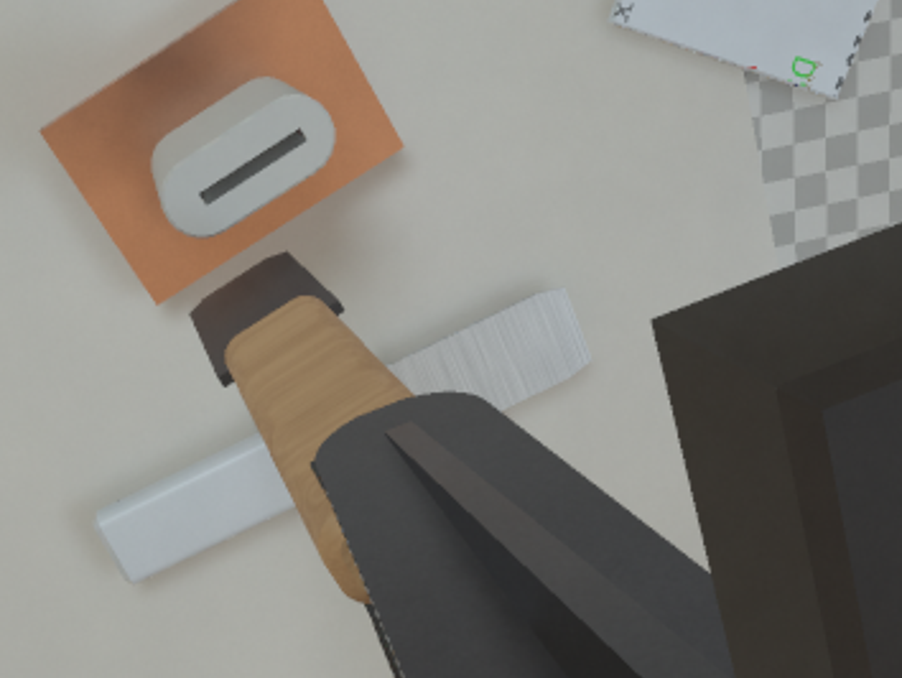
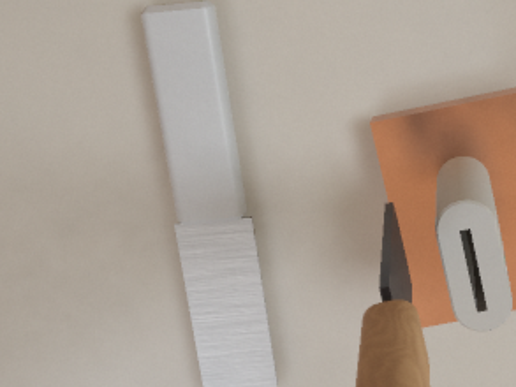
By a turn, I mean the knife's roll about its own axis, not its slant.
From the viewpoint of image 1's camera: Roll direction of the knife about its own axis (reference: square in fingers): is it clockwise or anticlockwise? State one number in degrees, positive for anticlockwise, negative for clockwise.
12
